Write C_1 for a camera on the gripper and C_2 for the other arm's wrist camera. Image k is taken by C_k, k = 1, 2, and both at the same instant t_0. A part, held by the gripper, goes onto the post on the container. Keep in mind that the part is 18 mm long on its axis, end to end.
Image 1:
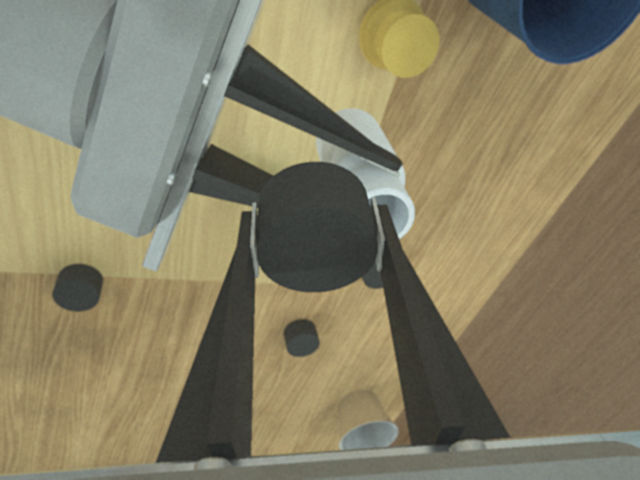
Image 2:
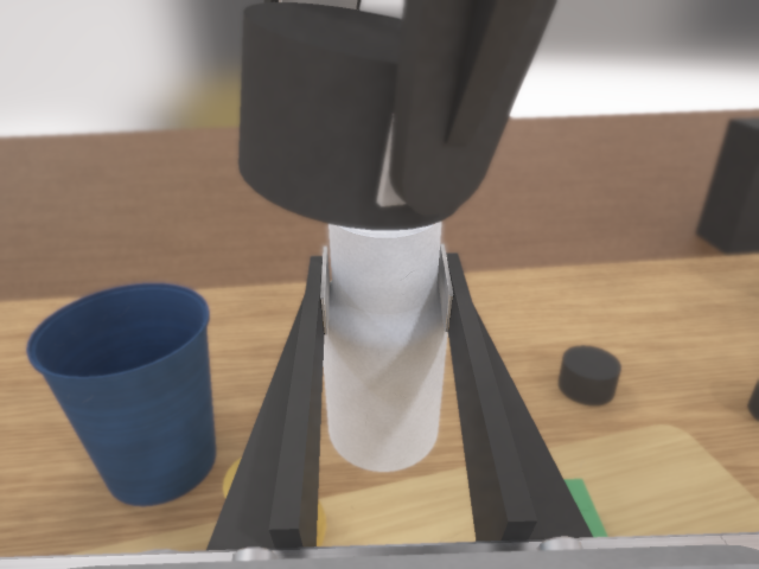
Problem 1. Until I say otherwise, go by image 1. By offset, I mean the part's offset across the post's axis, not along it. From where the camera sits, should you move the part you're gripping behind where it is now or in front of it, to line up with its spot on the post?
Behind
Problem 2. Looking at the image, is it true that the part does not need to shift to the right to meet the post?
No
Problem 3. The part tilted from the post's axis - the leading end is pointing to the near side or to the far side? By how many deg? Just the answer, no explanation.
9° to the near side
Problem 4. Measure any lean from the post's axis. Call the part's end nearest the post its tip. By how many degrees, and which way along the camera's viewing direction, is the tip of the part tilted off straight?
9° toward the camera
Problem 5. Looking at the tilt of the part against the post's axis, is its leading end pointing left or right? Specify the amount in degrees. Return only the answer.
5° right
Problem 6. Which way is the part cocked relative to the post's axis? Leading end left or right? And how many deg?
5° right
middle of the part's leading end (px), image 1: (313, 206)
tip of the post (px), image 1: (381, 219)
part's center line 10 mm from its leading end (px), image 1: (315, 231)
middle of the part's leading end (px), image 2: (352, 176)
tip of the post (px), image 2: (385, 205)
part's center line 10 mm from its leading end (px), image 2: (364, 100)
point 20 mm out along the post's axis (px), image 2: (385, 105)
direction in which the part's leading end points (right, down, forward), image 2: [-0.17, 0.82, 0.55]
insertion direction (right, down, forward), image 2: [0.00, 0.81, 0.59]
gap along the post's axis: 20.7 mm
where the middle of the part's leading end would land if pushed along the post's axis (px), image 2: (356, 300)
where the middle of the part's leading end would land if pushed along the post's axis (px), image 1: (306, 171)
